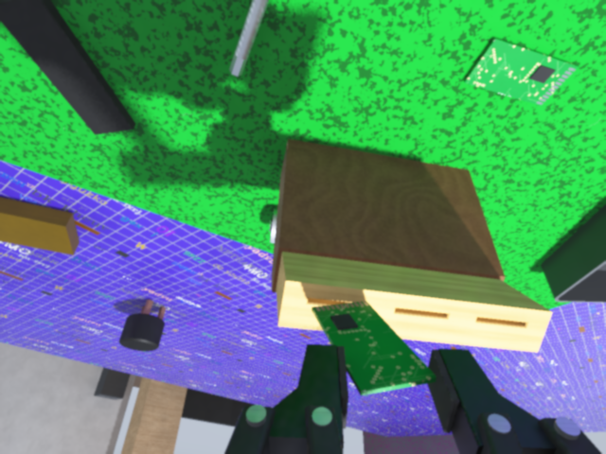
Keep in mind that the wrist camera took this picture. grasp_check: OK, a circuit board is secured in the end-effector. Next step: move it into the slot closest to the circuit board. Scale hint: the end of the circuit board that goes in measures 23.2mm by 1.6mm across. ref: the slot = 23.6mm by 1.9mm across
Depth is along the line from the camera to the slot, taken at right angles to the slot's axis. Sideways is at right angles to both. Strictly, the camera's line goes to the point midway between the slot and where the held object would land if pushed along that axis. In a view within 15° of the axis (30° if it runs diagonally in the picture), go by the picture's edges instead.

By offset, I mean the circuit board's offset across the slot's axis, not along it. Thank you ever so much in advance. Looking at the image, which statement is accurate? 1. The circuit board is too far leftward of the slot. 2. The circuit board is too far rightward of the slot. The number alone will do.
2

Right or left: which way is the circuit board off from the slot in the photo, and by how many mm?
Right, 0.9 mm

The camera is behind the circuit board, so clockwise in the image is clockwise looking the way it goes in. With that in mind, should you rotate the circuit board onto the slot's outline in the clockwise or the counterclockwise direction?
Rotate it in the clockwise direction.

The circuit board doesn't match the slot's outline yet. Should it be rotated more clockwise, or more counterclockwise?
It should be rotated more clockwise.

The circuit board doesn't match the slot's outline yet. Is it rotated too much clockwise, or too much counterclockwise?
It's rotated too much counterclockwise.

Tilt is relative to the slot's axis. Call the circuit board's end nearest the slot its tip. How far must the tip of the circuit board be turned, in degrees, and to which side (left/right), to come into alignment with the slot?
8.2 degrees, right

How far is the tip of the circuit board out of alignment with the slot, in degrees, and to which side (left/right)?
8.2 degrees, left

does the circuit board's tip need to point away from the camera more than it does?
yes

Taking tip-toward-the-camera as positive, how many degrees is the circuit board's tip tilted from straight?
4.2 degrees

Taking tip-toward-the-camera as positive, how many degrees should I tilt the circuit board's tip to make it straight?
-4.2 degrees
